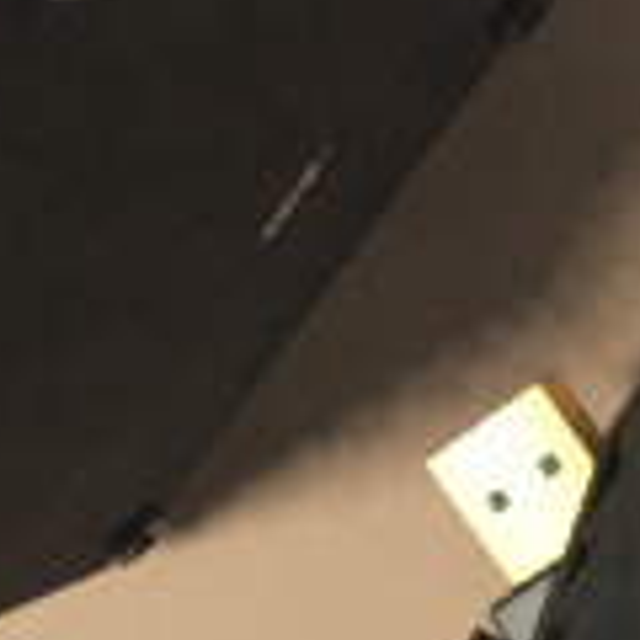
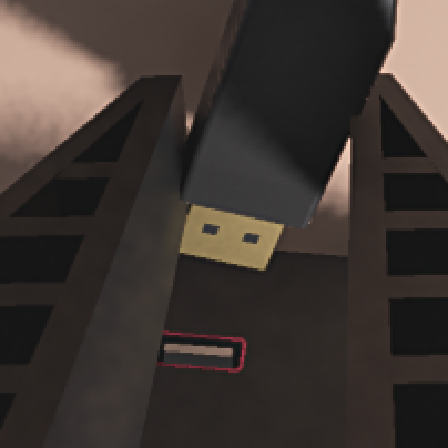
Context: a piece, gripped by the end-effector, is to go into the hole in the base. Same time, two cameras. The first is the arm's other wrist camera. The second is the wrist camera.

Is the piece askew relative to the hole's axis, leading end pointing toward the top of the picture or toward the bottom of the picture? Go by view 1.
Up

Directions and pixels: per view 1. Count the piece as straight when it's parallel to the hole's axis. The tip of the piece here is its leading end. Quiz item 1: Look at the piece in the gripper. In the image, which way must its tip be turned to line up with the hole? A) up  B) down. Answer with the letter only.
B

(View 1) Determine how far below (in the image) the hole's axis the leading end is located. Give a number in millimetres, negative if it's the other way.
3

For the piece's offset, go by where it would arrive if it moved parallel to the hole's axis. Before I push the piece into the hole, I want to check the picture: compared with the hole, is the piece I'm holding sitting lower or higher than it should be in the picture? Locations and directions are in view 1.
lower

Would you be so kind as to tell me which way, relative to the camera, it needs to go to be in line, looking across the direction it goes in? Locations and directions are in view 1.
Toward the camera

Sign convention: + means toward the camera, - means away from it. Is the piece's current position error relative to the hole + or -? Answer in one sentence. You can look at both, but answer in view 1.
The error is -.

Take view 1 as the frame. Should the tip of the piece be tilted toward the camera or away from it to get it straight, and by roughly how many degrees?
Away from the camera, 6°

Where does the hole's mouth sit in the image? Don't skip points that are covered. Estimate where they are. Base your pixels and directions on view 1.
(300, 200)

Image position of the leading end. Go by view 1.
(491, 416)

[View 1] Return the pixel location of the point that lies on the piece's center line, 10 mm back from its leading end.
(566, 521)

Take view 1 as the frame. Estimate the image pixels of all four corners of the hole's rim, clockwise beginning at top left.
(332, 136), (359, 135), (269, 261), (240, 266)

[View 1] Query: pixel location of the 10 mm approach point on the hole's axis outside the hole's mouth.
(400, 288)

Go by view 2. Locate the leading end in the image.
(220, 249)

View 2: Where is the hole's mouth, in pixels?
(197, 351)

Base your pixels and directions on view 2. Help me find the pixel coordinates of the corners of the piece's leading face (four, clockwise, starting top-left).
(177, 226), (265, 245), (264, 271), (173, 252)

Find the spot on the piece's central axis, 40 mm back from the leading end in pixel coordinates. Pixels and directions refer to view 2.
(313, 18)

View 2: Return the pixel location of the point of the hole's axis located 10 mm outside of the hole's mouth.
(195, 306)

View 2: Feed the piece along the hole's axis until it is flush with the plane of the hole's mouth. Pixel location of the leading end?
(222, 347)

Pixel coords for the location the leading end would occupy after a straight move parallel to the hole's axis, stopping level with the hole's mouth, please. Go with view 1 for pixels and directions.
(281, 233)

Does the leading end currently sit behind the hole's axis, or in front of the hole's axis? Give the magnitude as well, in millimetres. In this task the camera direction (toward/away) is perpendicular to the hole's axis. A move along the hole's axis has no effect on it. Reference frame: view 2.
0 mm
